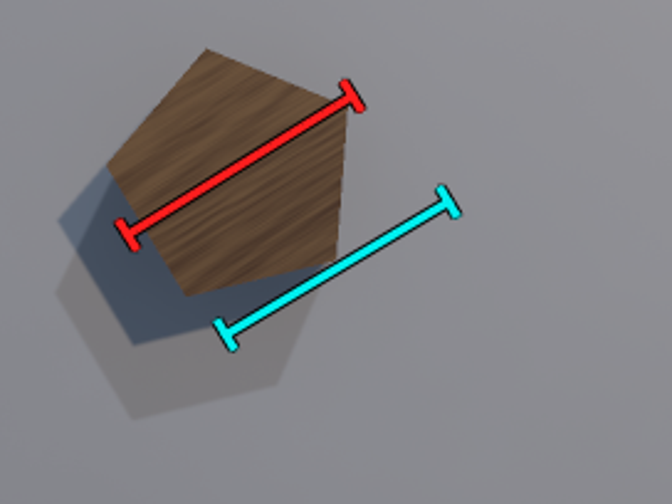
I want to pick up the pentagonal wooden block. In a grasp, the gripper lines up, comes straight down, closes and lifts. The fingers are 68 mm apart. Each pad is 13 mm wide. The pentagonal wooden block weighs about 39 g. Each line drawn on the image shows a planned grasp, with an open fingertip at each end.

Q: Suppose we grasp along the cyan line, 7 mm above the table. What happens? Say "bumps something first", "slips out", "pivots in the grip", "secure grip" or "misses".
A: slips out
